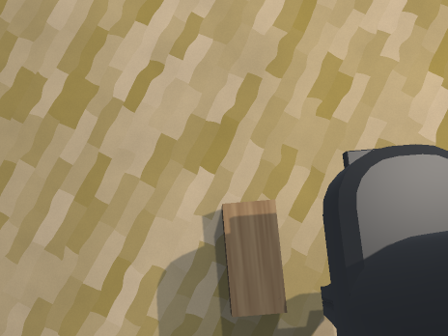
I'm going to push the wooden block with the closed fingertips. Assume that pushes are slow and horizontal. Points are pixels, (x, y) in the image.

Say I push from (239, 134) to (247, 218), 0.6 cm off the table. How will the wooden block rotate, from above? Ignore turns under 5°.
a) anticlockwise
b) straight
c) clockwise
b

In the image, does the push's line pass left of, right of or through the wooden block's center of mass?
Through it

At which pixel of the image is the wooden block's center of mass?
(252, 257)

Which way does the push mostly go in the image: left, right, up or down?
down
